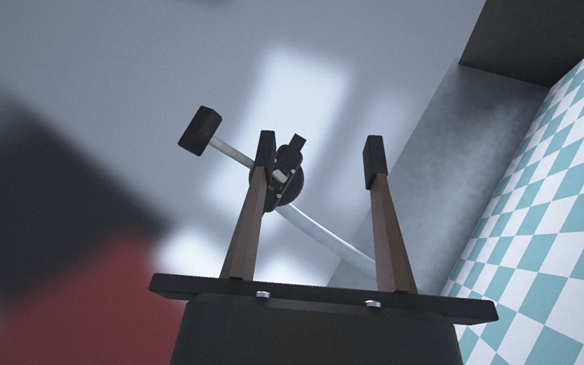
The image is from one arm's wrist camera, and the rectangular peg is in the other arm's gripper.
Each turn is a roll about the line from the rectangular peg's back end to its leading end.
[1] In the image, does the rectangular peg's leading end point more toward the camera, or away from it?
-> Toward
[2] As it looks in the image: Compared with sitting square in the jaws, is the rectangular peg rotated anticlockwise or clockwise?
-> Clockwise
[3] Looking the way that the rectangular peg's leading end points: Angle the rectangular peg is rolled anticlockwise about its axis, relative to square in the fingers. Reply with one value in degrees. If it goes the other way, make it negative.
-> 13
